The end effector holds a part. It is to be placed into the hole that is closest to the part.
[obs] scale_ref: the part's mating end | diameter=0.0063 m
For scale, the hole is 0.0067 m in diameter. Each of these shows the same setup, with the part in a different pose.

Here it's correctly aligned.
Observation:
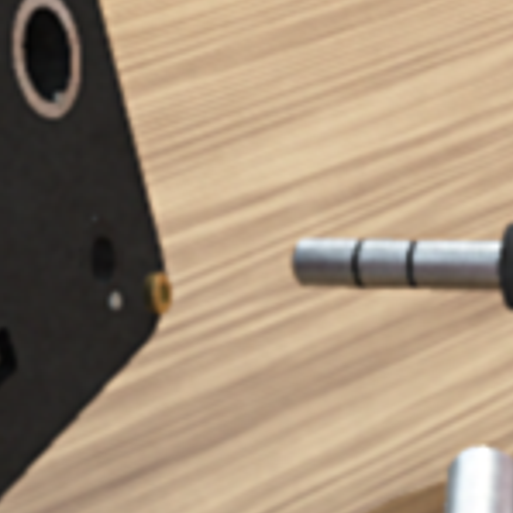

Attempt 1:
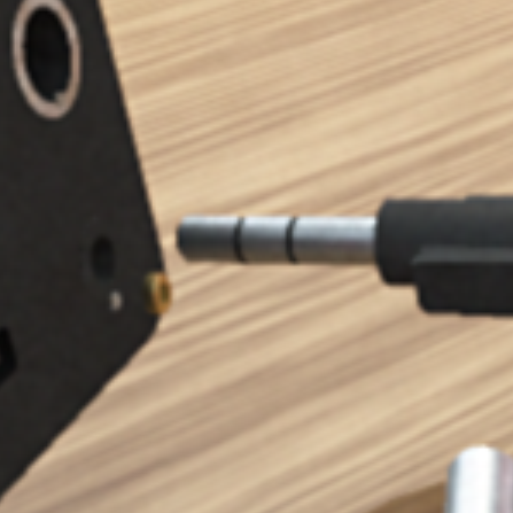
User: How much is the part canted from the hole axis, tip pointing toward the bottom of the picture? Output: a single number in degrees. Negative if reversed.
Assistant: 0

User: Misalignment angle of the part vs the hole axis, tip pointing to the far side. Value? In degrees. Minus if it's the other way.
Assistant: 0

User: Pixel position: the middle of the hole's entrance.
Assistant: (102, 259)

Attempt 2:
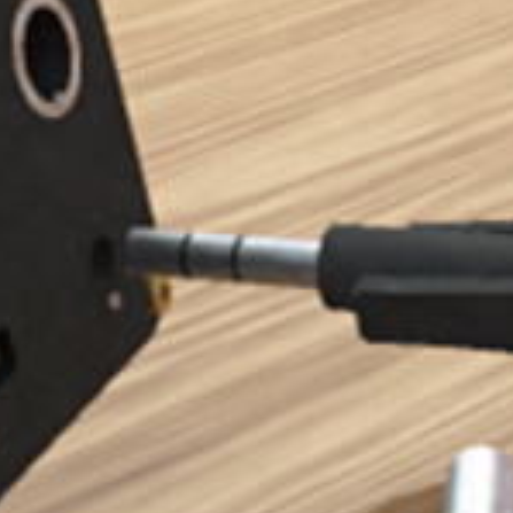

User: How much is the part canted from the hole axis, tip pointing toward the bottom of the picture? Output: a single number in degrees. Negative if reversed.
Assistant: -3

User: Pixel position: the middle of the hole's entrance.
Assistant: (102, 259)

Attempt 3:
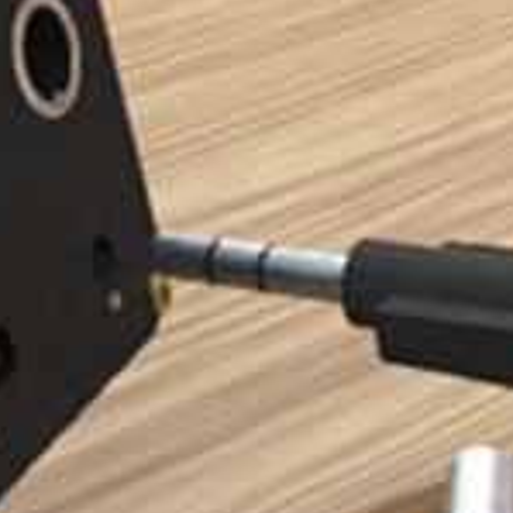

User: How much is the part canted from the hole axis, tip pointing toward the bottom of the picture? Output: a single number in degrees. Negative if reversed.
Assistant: -6

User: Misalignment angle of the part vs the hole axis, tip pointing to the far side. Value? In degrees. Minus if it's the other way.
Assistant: +4

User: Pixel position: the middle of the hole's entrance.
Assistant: (102, 259)

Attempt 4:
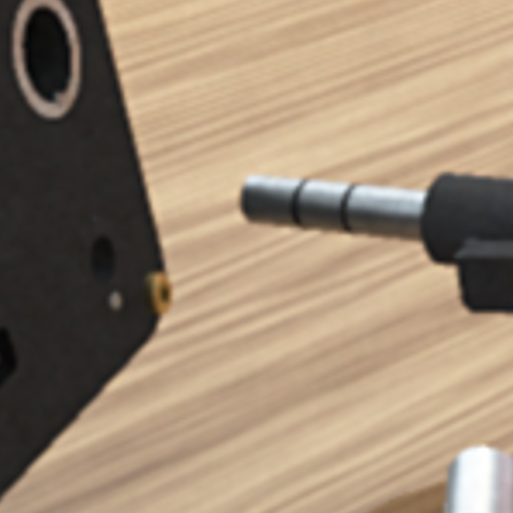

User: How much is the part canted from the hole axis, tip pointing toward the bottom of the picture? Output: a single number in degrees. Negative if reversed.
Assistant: -5

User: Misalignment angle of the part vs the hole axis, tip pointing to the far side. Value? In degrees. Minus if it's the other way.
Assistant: +11

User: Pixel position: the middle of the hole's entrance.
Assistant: (102, 259)

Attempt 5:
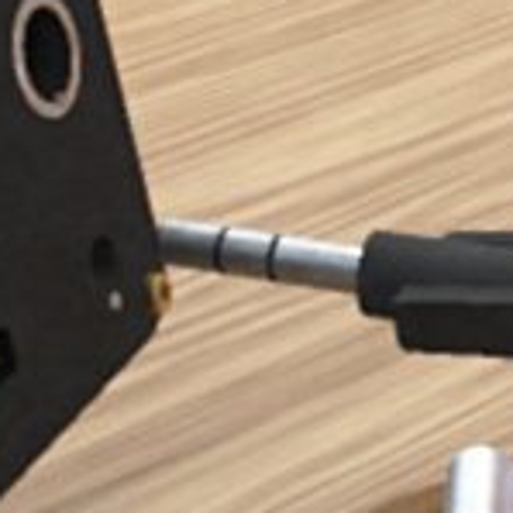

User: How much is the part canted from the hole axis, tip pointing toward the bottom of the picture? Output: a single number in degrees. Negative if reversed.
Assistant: -7

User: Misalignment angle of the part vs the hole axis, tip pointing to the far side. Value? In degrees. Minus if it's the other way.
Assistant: -3

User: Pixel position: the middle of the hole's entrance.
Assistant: (102, 259)

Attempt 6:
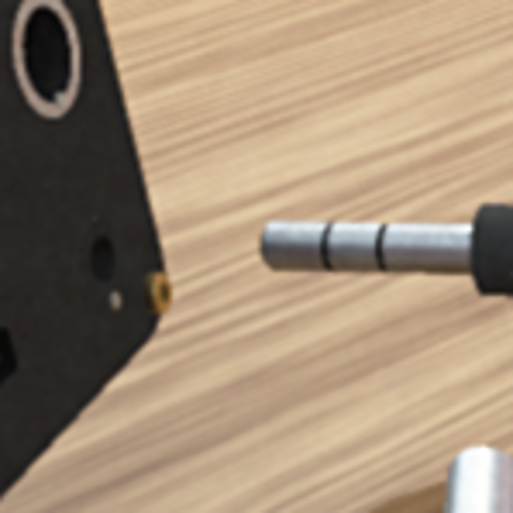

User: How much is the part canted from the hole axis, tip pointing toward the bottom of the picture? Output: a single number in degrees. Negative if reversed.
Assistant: 0

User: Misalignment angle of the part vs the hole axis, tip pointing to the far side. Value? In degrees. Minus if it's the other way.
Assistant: 0

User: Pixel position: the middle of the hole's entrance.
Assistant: (102, 259)

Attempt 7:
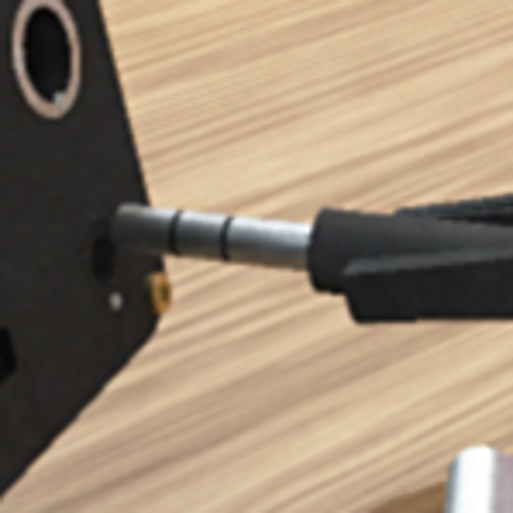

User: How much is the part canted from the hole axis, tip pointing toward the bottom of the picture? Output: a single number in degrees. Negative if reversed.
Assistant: -5

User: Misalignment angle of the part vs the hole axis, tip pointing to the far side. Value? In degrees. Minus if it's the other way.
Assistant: -2

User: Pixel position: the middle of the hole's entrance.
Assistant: (102, 259)
